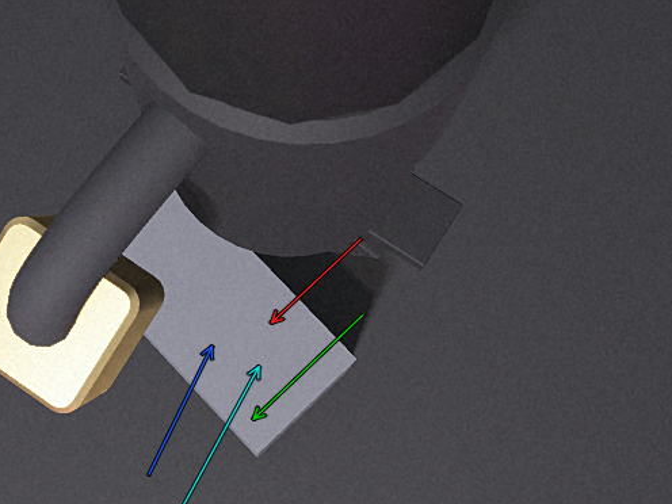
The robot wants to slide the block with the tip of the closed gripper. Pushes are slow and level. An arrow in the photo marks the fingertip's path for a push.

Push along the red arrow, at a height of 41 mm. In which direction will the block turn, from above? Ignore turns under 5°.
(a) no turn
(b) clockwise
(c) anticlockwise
b
